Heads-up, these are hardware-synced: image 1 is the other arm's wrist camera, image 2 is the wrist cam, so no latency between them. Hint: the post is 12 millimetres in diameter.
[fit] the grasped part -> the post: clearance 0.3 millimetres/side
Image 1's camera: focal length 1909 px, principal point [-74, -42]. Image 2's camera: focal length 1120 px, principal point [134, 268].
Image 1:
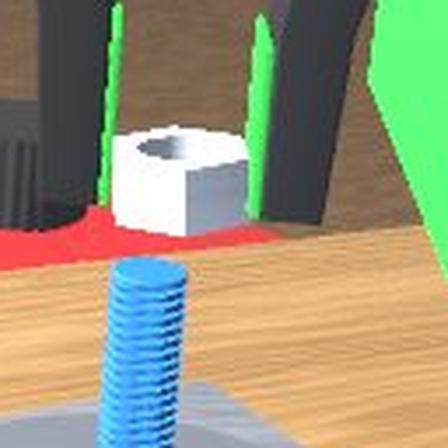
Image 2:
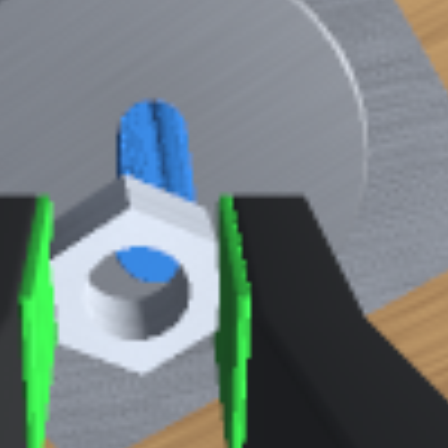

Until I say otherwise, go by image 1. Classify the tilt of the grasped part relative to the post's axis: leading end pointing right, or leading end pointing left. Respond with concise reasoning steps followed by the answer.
Leading end at [179, 213]
10 mm back along its center line: [179, 149]
If it were straight, that would be at [185, 149]
The difference has a component of 5.7 px left
At about 6.88 px/mm, that's 5.7 / 6.88 = 0.8 mm
Its rear end leans asin(0.8 / 10) = 5° that way, so its leading end points right
=> Right
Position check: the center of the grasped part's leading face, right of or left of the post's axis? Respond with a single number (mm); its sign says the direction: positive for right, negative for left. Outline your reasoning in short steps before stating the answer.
Leading end at [179, 213], post at [150, 269]
Gap along the axis ≈ 10.8 mm
Pushed straight on, it lands at [173, 281]
Its miss has a component of 24.5 px right
Scale that way ≈ 6.72 px/mm
Offset = 24.5 / 6.72 = 3.6 mm
=> 3.6
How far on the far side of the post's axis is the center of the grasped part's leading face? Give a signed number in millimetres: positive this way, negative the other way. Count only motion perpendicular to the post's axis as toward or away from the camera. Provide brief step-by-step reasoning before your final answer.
Image 1: leading end at [179, 213], post at [150, 269]
Image 2: leading end at [130, 255], post at [156, 246]
Let g be the gap along the axis, d the offset away from image 1's camera, and s the offset to the right in image 1
s ≈ 3.6 mm
In image 1 it looks 8.7 mm out along the axis: 0.93 g + 0.36 d = 8.7
In image 2 it looks 1.0 mm out along the axis: 0.43 g + 0.9 d - 0.07 s = 1.0
Solving: g = 10.8 mm, d = -3.8 mm
=> -3.8
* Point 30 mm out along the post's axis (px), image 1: [165, 80]
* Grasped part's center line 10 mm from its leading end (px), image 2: [136, 293]
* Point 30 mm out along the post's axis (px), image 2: [161, 363]
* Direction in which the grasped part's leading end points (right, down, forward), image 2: [-0.08, -0.46, 0.88]
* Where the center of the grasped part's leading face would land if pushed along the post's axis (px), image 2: [130, 219]
